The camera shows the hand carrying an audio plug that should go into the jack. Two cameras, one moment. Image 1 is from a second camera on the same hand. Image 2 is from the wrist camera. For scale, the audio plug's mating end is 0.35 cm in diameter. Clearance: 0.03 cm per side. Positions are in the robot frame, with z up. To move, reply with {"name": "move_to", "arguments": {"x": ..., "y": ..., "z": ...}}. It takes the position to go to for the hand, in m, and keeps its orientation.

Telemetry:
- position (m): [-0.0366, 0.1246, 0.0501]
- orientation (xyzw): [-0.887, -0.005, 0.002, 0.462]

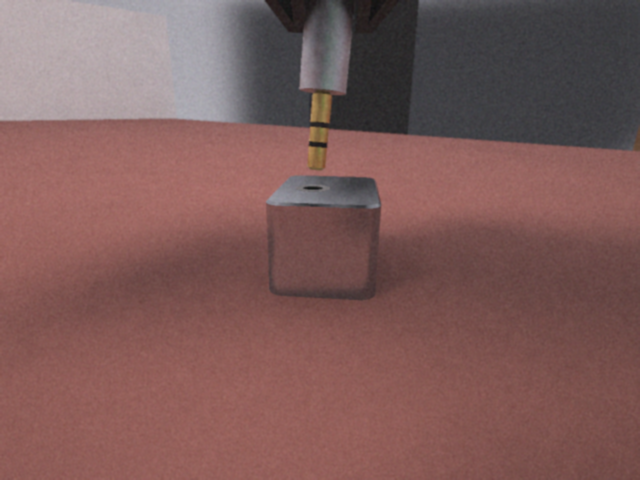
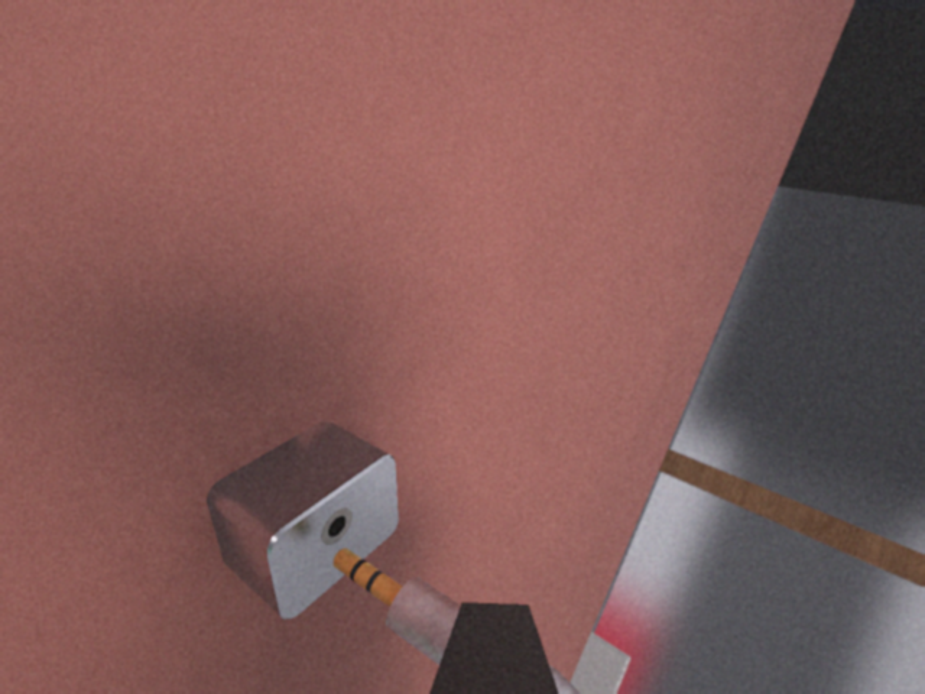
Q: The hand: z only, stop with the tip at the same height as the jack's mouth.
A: {"name": "move_to", "arguments": {"x": -0.0366, "y": 0.1246, "z": 0.0457}}
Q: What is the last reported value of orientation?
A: [-0.887, -0.005, 0.002, 0.462]
